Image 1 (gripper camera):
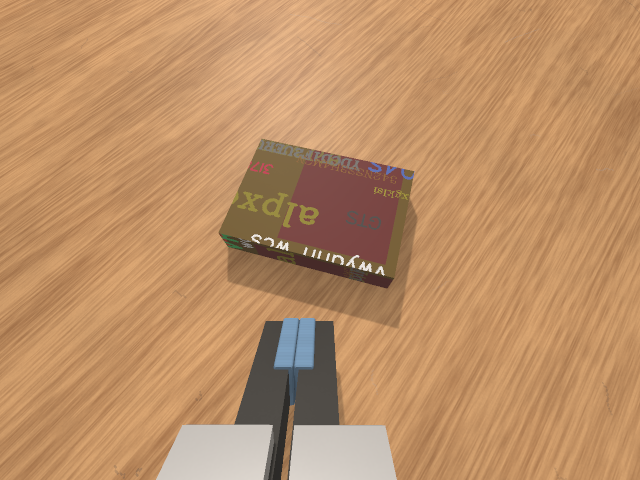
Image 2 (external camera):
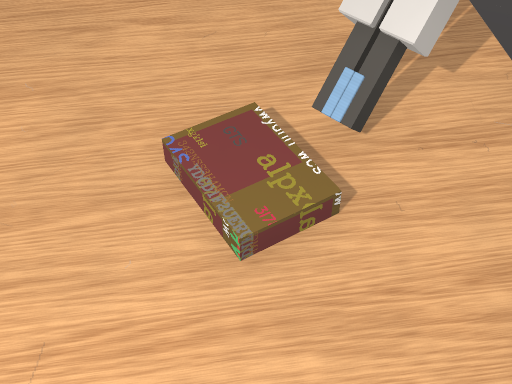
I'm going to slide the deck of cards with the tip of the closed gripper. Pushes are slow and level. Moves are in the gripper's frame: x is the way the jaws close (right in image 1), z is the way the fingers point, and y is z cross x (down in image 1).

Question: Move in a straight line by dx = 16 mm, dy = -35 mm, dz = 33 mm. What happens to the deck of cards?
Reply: It slides, and turns counterclockwise by about 15° (seen from above).

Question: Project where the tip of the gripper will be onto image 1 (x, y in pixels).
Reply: (335, 234)
